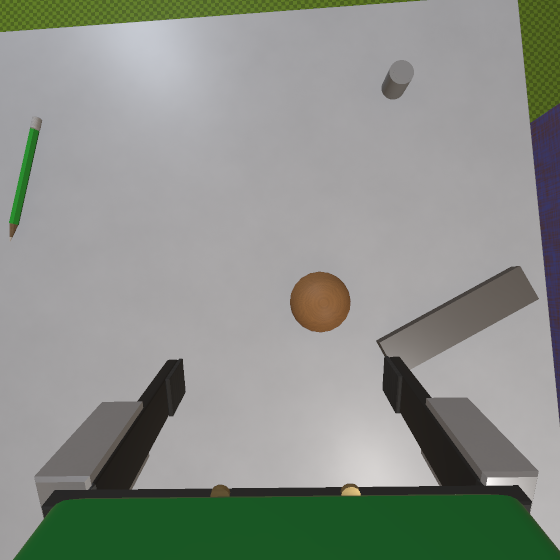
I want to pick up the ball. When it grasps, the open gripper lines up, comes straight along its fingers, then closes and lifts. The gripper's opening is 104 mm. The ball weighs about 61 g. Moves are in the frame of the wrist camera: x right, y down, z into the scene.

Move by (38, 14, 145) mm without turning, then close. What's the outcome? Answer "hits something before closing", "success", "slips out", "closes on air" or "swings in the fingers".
closes on air

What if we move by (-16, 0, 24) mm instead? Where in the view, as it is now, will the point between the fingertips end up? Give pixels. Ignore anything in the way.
(256, 362)

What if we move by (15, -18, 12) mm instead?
(309, 336)
